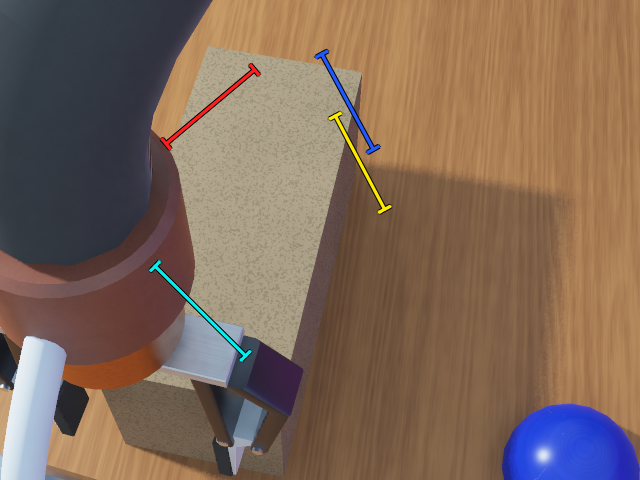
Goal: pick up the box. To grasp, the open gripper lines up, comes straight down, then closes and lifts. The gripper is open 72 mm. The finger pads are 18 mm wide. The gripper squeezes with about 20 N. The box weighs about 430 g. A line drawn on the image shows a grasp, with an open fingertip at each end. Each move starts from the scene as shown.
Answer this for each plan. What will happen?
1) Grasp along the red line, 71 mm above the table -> It slips out as the fingers close.
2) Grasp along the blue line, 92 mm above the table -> It slips out as the fingers close.
